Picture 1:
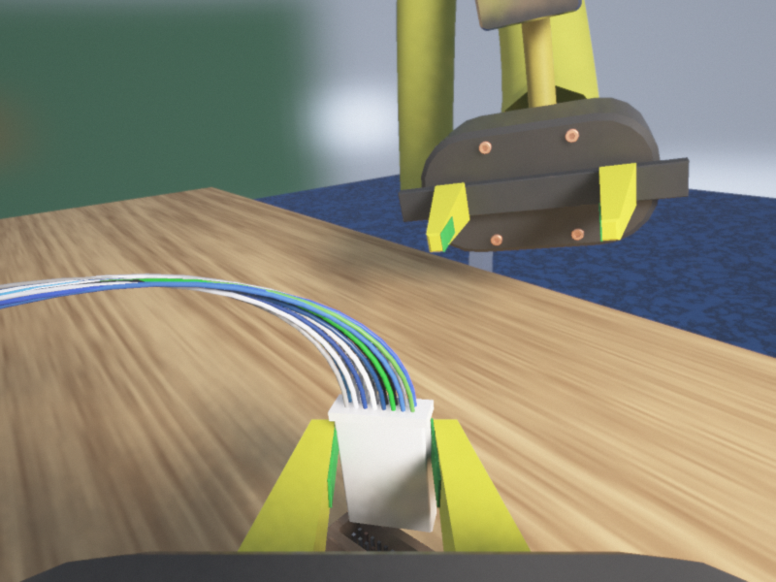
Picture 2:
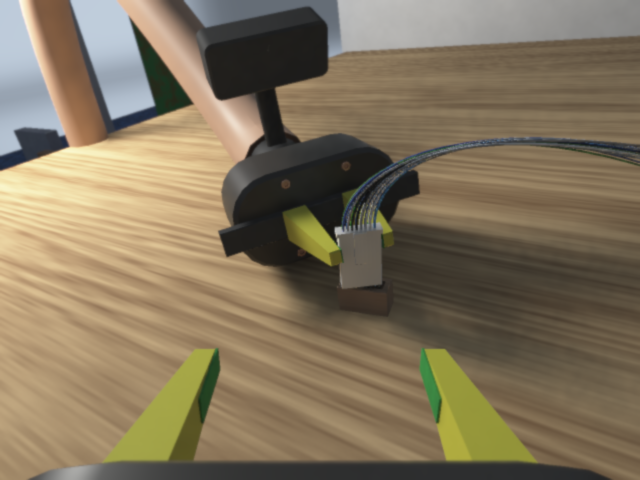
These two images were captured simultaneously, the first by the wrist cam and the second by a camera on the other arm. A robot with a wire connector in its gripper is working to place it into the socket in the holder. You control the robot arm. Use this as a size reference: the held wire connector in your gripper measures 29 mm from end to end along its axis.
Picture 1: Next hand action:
Swing the wire connector's back end 2° right, pivoting on its bottom. Turn it 27° clockwise, as seen from its back end. Shift the wire connector 3.4 mm left and 3.6 mm closer to the camera. Then push it straight in.
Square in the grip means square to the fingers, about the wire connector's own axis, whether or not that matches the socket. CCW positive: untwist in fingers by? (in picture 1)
+15°
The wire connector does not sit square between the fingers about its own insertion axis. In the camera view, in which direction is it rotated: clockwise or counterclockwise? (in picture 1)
Clockwise
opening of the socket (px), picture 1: (379, 542)
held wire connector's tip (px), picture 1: (392, 517)
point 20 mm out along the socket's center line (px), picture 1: (373, 468)
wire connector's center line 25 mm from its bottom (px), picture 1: (382, 423)
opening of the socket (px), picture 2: (364, 282)
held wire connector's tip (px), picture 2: (361, 283)
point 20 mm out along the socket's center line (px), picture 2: (361, 247)
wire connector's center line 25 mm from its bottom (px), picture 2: (359, 236)
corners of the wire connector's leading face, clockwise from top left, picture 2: (340, 281), (379, 277), (382, 284), (342, 289)
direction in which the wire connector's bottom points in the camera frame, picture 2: [0.08, 0.88, 0.47]
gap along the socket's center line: 3.3 mm
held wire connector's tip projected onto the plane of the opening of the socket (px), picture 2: (361, 288)
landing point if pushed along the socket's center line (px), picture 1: (393, 528)
